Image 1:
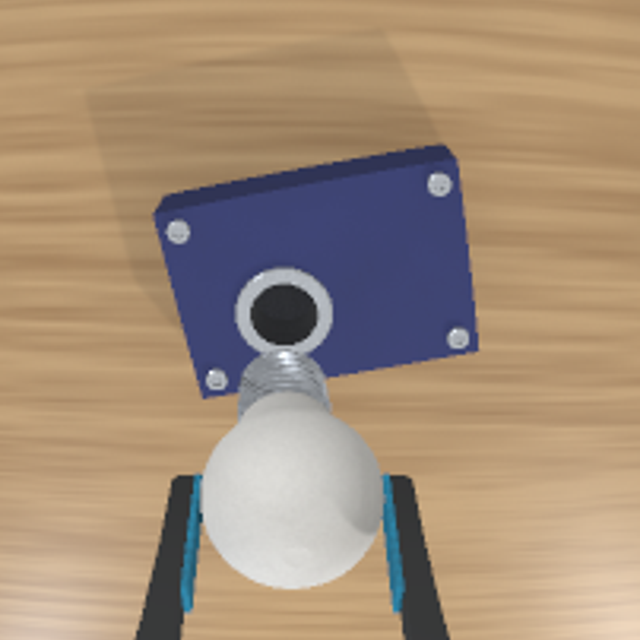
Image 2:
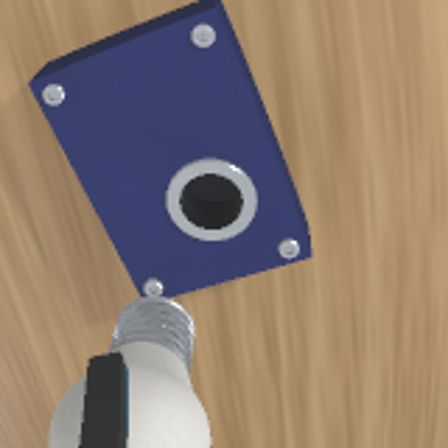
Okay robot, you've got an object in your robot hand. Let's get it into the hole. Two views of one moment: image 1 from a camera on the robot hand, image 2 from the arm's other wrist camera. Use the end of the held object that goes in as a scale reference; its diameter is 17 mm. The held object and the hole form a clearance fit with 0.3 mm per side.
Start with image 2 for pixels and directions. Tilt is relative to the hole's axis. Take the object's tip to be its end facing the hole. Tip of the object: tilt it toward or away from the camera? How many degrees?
Toward, 3°

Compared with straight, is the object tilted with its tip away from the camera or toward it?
It's tilted with its tip away from the camera.

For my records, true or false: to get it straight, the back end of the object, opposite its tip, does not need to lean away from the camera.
False

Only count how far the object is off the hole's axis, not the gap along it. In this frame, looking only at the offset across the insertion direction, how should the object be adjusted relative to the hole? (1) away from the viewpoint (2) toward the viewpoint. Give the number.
2

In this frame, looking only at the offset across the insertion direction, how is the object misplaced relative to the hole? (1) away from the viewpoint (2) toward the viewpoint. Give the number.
1

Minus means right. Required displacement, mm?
-8 mm
